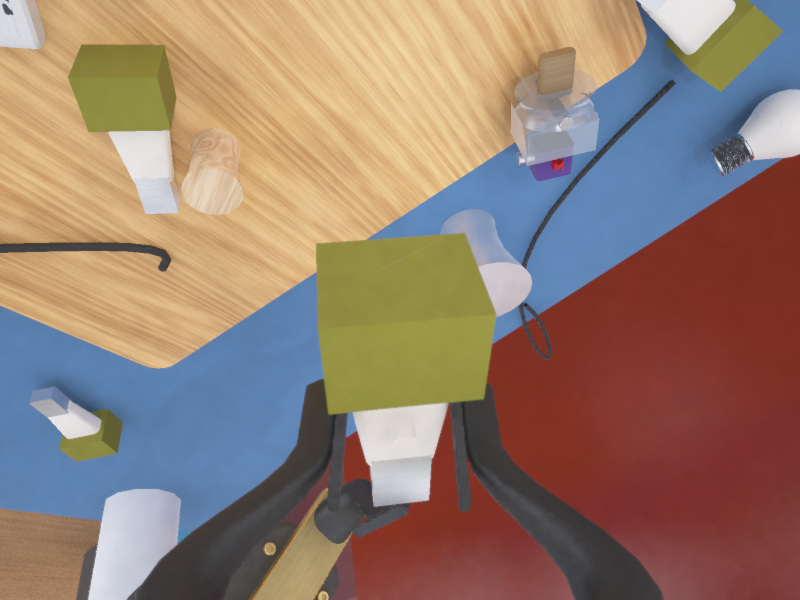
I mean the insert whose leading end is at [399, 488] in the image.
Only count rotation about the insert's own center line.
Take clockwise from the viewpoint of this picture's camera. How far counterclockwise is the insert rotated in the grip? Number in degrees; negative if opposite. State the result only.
+7
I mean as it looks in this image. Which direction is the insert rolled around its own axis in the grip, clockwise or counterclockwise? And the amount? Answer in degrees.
Counterclockwise, 7°
